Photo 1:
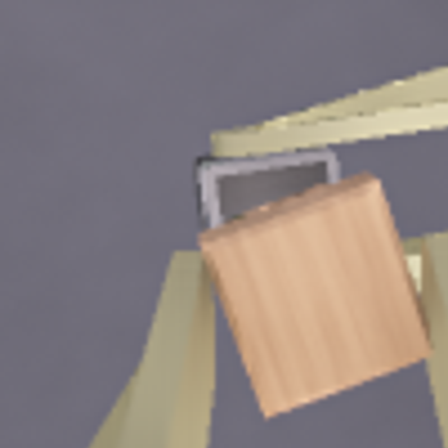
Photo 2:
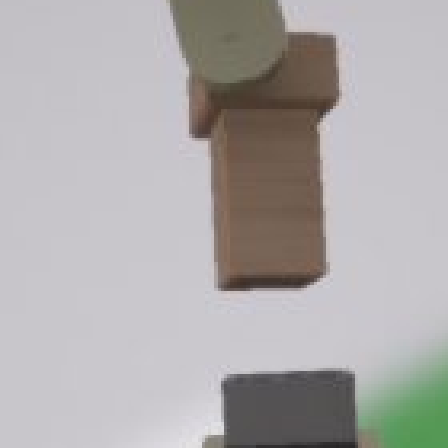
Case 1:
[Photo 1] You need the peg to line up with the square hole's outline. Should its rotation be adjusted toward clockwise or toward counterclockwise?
It should be adjusted toward clockwise.

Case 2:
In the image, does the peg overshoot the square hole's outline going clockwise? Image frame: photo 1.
No.

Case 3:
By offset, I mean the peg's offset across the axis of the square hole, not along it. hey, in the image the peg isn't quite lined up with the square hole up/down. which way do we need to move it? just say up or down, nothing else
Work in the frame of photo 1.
up

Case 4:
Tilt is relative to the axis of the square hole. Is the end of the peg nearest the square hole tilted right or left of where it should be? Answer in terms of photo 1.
right

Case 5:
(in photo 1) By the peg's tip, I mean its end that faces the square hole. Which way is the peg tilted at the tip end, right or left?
Right

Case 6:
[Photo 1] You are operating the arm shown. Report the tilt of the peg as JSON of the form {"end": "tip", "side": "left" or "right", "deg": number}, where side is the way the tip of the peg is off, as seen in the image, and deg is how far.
{"end": "tip", "side": "right", "deg": 4.7}

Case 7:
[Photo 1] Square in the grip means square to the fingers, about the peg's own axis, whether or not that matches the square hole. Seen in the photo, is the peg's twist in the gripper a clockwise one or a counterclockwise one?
It's a counterclockwise twist.

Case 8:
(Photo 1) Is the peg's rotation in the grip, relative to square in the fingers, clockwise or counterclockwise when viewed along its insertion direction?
Counterclockwise

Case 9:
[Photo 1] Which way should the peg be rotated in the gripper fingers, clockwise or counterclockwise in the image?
Clockwise
